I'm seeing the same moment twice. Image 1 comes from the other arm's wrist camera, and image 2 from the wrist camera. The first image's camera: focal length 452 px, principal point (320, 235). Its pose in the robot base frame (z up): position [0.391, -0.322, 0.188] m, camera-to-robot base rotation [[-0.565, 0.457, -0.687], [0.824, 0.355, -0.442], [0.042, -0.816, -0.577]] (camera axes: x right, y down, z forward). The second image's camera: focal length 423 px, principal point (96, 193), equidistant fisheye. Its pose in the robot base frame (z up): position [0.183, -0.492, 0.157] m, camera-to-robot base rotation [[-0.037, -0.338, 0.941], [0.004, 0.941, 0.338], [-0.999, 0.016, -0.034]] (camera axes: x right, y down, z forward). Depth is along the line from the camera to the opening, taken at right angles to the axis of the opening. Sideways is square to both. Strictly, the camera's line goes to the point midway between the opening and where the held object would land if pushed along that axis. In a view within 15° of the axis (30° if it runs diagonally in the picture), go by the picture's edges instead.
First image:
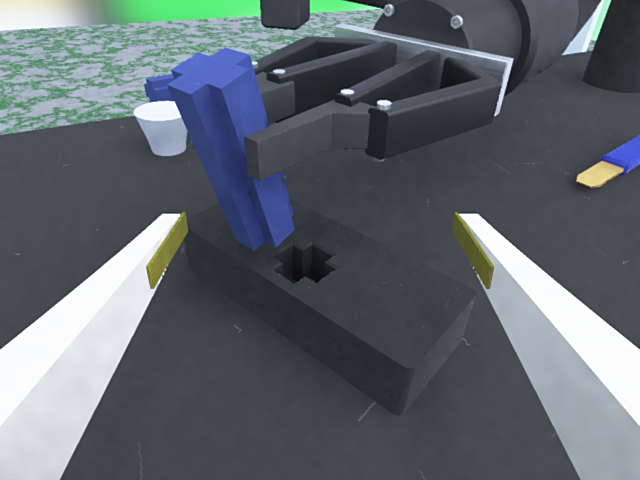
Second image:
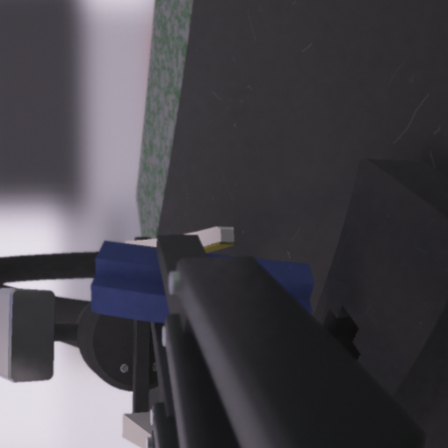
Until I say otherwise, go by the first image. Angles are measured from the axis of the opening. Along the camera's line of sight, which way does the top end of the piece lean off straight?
Toward the camera
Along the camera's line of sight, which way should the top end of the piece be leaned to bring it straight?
Away from the camera
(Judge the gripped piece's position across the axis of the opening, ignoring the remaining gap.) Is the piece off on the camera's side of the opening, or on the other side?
the other side
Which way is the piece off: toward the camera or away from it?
Away from the camera, 4 mm.
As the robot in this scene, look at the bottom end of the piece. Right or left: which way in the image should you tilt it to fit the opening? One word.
left
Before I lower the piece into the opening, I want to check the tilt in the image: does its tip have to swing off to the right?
No
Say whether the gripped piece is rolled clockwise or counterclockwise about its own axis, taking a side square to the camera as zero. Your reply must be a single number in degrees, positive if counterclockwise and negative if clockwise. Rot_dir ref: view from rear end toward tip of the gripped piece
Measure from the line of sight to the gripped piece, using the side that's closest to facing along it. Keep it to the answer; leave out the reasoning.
32
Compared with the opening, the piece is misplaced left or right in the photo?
Left
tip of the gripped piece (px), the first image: (264, 226)
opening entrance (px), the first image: (303, 261)
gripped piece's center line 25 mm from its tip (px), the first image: (247, 178)
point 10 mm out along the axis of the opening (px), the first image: (304, 241)
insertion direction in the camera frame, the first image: [-0.04, 0.82, 0.58]
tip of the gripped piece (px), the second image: (303, 301)
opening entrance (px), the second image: (336, 343)
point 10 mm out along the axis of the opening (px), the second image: (311, 347)
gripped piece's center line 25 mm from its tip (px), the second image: (227, 294)
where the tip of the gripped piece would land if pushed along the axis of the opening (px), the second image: (339, 297)
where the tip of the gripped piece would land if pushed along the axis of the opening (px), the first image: (265, 255)
